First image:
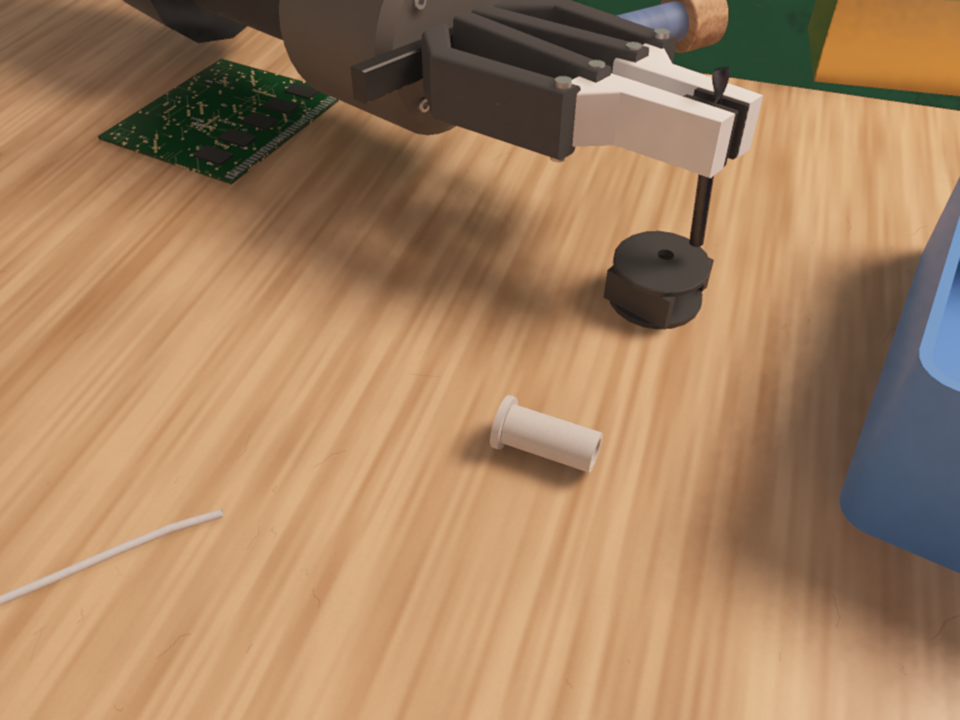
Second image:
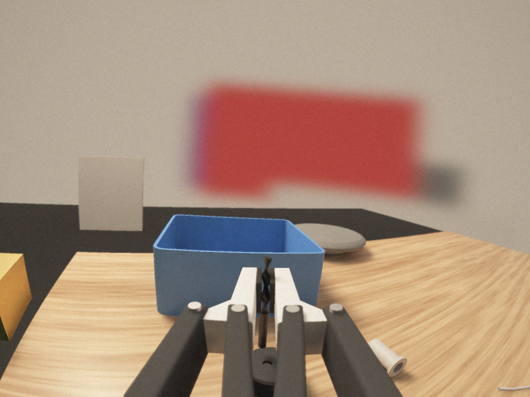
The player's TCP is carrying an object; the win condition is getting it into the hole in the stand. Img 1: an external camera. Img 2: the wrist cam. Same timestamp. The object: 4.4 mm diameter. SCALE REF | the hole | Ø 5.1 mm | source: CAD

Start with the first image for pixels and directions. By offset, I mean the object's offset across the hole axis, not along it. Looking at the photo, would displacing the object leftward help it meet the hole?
Yes

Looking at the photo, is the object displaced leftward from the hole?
No

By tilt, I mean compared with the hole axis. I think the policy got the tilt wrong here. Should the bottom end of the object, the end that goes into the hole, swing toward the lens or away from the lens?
away

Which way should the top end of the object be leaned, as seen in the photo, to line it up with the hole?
Right
